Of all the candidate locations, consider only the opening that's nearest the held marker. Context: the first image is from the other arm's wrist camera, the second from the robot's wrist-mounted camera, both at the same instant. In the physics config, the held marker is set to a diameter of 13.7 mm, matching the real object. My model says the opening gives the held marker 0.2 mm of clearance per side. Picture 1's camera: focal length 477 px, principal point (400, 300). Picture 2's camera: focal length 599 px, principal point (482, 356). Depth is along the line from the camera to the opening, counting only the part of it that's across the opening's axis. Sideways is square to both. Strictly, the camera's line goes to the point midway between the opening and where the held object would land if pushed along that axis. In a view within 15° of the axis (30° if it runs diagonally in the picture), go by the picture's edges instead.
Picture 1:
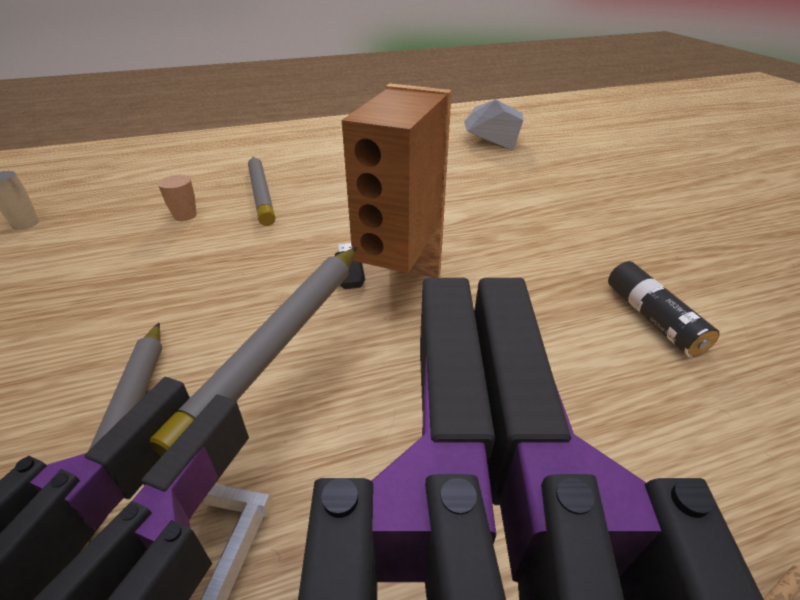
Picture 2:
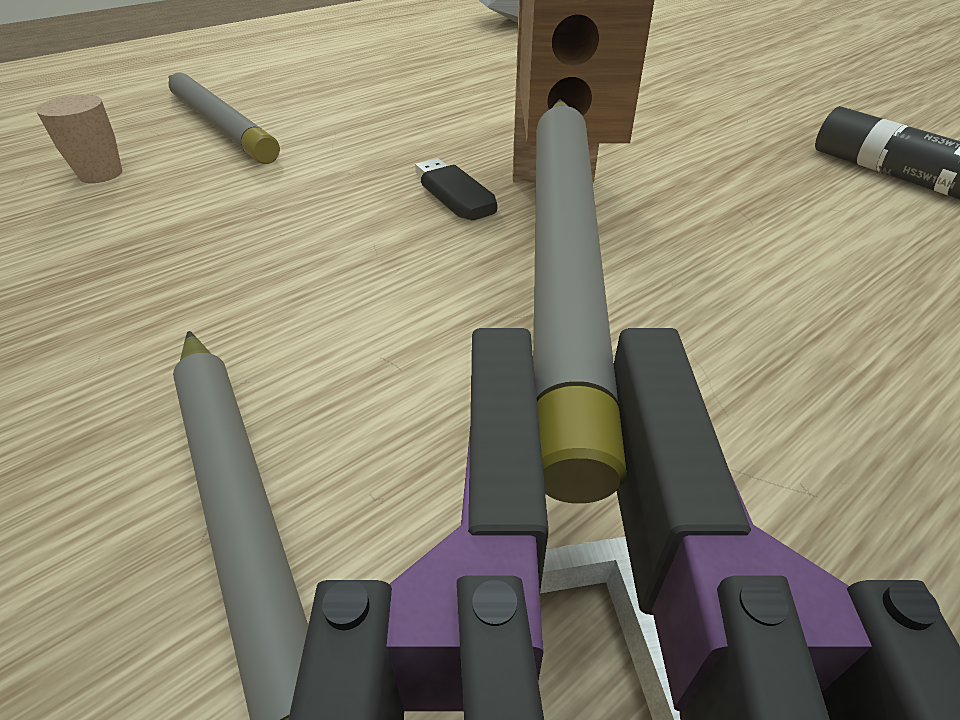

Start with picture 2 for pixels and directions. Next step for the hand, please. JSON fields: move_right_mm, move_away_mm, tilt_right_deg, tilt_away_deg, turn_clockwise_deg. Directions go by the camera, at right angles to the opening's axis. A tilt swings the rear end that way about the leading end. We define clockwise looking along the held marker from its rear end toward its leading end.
{"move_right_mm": 3.0, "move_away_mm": 4.6, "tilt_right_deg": 5, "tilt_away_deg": -1, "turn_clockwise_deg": 0}

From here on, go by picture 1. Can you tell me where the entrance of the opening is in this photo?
(371, 244)

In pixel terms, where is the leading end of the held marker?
(355, 247)

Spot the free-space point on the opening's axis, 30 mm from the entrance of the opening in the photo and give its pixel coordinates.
(347, 273)

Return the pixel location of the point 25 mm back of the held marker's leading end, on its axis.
(331, 273)

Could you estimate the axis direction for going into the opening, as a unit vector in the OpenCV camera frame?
[0.36, -0.58, 0.72]

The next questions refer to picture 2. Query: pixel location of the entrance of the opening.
(569, 100)

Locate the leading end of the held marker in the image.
(559, 101)

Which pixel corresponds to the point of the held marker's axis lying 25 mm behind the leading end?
(561, 139)

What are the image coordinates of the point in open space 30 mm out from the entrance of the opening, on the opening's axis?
(581, 138)

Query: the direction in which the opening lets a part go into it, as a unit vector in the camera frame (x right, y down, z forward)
[0.00, -0.68, 0.74]

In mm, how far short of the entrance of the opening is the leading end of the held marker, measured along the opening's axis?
10.6 mm

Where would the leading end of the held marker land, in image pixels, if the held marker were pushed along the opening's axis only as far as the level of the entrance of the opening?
(556, 89)

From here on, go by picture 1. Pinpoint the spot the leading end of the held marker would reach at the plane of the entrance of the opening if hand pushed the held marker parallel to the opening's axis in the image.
(364, 237)
